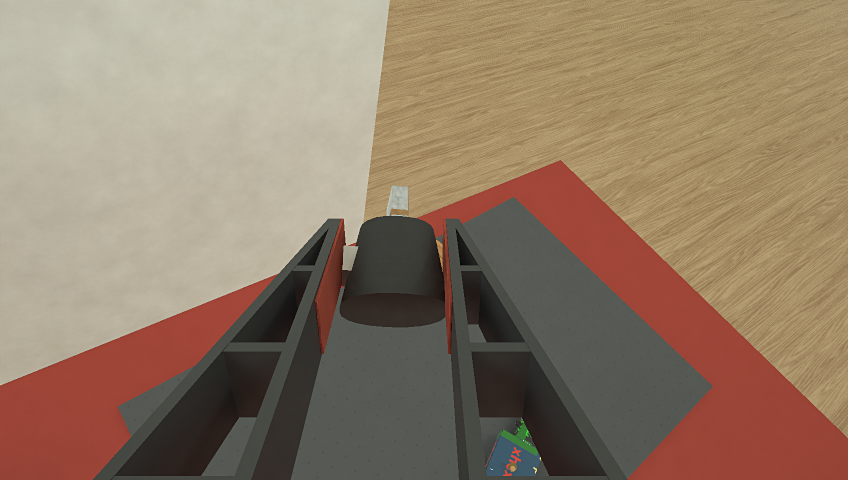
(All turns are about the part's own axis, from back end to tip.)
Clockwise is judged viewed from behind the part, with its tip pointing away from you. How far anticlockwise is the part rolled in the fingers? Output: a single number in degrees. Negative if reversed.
-10

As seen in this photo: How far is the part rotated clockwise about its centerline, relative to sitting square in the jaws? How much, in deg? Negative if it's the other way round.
+10
